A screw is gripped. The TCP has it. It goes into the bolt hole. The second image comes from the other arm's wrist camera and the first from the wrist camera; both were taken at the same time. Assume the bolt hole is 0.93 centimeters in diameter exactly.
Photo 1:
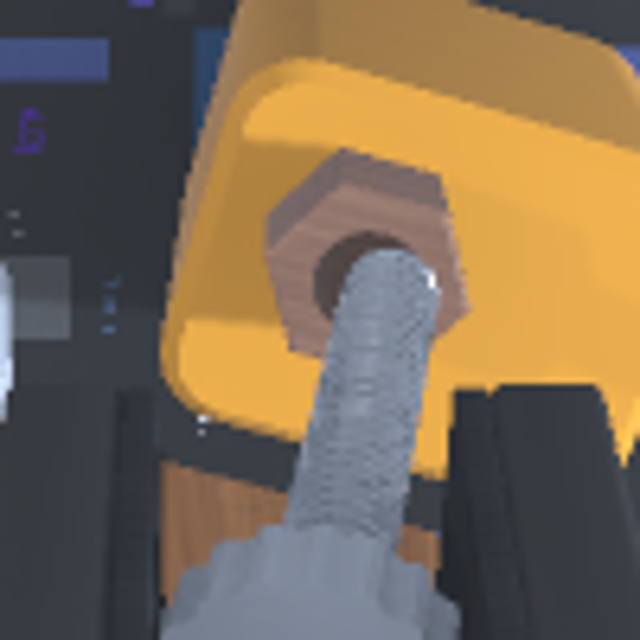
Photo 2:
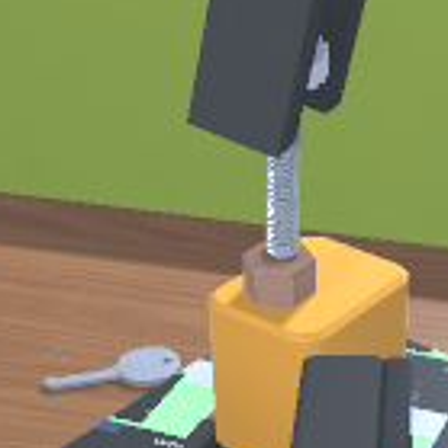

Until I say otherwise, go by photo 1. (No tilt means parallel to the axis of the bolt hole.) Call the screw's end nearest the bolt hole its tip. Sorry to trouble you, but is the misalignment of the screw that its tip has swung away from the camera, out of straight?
No
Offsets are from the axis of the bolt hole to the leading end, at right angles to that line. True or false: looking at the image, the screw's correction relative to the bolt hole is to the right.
False
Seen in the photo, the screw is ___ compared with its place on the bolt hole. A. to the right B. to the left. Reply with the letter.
A
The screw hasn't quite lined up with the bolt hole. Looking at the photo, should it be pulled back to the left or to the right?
It should be pulled back to the left.
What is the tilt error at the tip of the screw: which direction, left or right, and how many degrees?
Right, 8°
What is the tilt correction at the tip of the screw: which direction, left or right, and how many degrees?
Left, 8°
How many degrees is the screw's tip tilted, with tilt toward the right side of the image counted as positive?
8°
